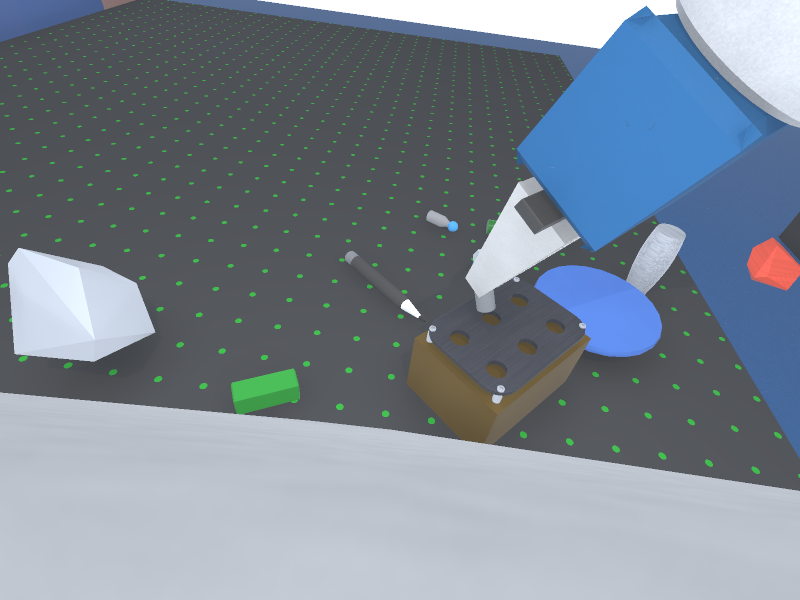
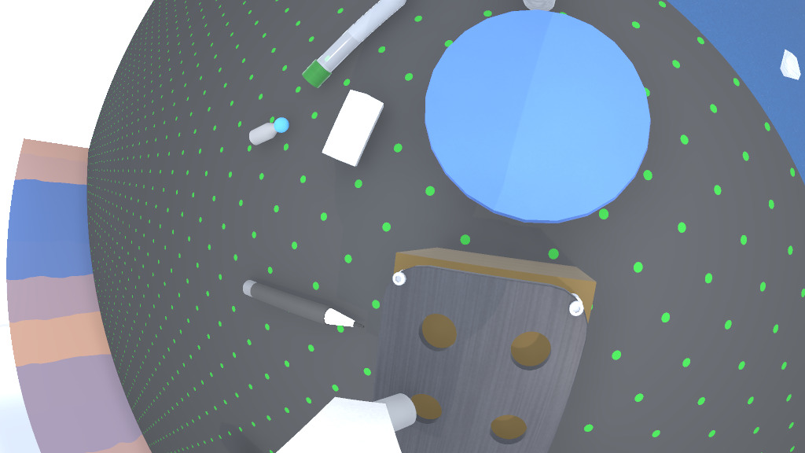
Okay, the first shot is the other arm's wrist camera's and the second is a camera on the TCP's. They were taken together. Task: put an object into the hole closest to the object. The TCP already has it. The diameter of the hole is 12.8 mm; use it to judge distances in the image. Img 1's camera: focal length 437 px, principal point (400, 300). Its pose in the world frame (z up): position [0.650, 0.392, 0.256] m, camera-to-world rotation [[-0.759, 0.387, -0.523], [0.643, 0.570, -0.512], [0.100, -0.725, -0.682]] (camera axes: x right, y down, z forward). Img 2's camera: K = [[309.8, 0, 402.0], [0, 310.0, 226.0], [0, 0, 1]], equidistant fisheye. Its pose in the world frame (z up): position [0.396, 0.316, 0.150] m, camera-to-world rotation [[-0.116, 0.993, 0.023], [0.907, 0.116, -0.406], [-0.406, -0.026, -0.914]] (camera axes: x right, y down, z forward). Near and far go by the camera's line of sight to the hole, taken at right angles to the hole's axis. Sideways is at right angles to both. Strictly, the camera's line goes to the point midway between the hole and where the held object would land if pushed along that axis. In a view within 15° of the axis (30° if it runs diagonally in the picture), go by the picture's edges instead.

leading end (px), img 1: (486, 308)
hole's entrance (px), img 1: (491, 317)
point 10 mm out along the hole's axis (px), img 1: (495, 306)
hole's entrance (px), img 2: (424, 409)
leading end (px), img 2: (405, 409)
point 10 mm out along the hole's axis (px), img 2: (413, 423)
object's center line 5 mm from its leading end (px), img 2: (394, 413)
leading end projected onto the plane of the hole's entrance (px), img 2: (409, 404)
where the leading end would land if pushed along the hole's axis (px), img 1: (485, 312)

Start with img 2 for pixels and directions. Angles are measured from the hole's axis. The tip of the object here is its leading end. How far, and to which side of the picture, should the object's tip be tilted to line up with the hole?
23° to the left

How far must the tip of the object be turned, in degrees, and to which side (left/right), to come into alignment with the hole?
23 degrees, left

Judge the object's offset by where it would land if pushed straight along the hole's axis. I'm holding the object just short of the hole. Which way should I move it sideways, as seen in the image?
Right.

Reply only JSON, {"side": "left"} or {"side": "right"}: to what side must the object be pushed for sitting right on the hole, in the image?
{"side": "right"}
